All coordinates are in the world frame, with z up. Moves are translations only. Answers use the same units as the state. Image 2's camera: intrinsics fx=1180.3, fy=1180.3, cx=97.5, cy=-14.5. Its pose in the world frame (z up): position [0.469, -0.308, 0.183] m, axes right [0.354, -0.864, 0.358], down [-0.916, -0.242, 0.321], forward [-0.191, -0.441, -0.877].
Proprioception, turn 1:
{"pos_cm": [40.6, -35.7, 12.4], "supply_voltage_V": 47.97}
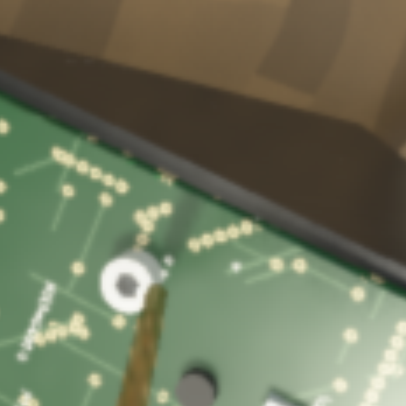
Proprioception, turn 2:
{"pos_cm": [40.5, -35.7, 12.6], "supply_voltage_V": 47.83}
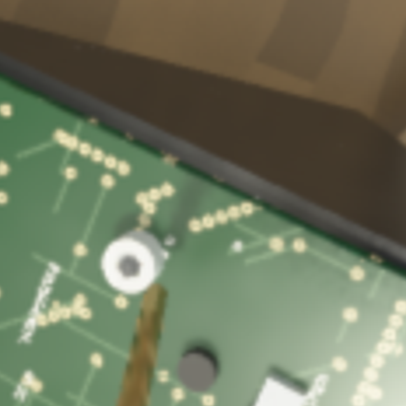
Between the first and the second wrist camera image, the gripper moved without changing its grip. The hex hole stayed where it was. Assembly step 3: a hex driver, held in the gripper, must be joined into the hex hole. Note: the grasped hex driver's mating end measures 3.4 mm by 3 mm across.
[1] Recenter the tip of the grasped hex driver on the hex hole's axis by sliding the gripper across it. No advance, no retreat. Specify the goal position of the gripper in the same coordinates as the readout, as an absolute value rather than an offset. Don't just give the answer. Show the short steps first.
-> Now at [40.5, -35.7, 12.6]
Move by [0.0, 0.4, -0.4]
x: 40.5 + 0.0 = 40.5
y: -35.7 + 0.4 = -35.3
z: 12.6 - 0.4 = 12.2
Final answer: [40.5, -35.3, 12.2]
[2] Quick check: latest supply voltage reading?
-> 47.83 V
